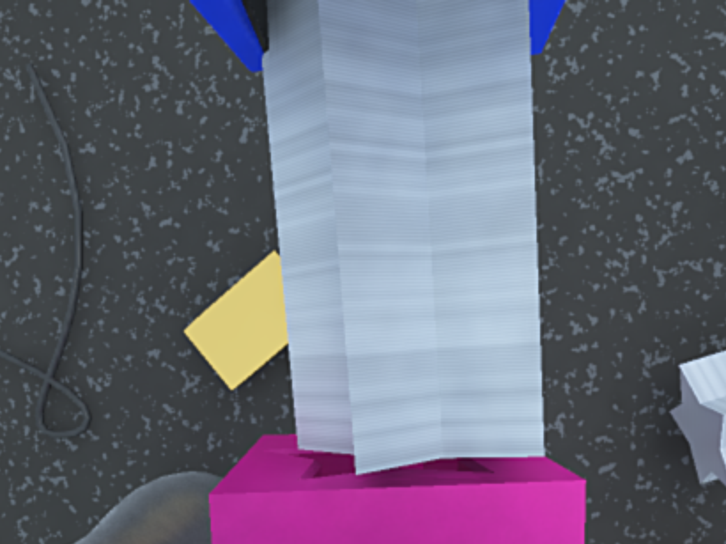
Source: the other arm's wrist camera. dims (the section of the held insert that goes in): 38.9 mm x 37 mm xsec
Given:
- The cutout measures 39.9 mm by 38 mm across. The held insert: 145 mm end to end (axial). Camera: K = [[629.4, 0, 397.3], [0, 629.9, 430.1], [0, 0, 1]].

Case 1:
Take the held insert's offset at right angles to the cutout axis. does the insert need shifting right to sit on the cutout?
no

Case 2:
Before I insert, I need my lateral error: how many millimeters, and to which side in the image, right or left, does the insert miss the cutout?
6 mm, right

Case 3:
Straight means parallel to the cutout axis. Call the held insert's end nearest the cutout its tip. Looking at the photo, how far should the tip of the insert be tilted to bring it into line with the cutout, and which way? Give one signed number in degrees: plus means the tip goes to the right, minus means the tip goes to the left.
-2.8°

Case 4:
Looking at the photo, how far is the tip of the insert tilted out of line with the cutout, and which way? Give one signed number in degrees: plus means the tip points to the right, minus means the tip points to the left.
2.8°

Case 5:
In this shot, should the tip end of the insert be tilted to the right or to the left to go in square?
It should be tilted to the left.

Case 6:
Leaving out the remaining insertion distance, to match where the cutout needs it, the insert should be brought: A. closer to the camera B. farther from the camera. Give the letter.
B

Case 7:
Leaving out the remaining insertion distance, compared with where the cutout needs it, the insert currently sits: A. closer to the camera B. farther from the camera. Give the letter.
A

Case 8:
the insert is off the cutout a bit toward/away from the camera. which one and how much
toward, 10 mm
